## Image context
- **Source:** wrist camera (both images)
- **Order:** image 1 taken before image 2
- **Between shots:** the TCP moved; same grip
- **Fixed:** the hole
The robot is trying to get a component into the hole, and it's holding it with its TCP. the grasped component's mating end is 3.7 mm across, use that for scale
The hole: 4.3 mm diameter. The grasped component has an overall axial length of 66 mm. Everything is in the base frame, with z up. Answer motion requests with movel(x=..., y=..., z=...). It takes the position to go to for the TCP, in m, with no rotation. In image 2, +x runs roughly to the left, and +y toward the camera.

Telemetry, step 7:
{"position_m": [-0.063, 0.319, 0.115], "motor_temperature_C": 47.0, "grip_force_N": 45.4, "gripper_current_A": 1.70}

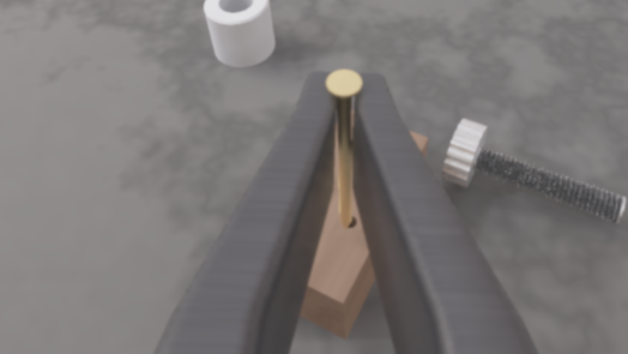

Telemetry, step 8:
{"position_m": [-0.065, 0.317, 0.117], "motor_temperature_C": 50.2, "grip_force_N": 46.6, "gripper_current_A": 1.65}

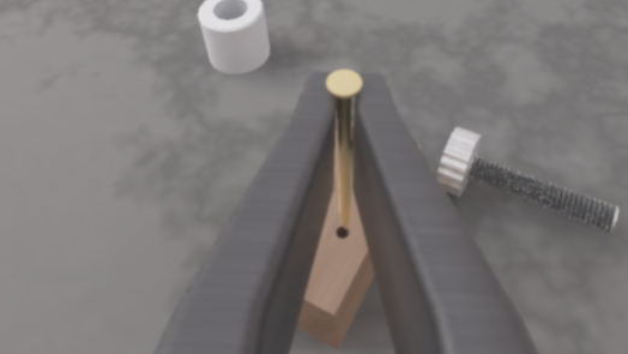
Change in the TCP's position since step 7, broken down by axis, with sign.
[-0.002, -0.002, 0.002]
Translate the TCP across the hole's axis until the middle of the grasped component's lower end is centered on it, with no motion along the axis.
movel(x=-0.064, y=0.316, z=0.117)
